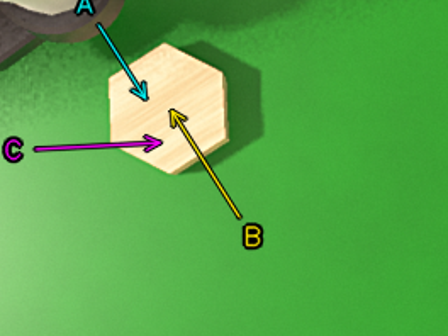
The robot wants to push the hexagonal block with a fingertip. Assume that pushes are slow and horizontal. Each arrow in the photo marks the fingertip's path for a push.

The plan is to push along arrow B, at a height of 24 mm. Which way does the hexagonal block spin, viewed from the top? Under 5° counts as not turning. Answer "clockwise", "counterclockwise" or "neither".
neither

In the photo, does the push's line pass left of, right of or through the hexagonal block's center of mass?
Through it

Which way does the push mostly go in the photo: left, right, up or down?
up

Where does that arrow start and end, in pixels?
From (239, 217) to (171, 111)
